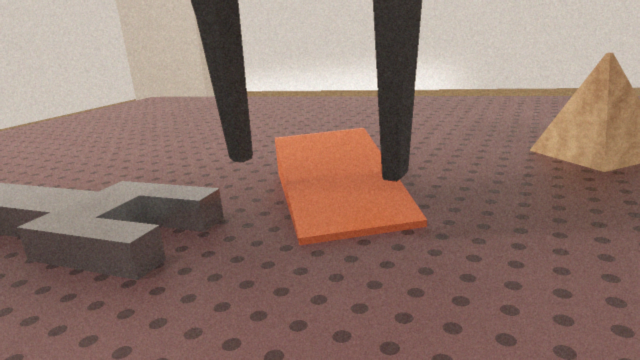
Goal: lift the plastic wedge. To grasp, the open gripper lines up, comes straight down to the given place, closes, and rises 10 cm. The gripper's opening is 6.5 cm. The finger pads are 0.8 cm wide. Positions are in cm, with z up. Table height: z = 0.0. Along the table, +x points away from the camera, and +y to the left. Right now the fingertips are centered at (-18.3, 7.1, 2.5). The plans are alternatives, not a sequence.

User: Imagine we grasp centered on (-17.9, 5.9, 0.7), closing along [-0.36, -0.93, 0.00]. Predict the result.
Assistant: It slips out as the fingers close.

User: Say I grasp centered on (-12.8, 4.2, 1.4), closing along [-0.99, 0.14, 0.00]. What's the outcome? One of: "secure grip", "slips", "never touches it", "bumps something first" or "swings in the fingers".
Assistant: slips

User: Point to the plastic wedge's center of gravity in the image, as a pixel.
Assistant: (333, 173)
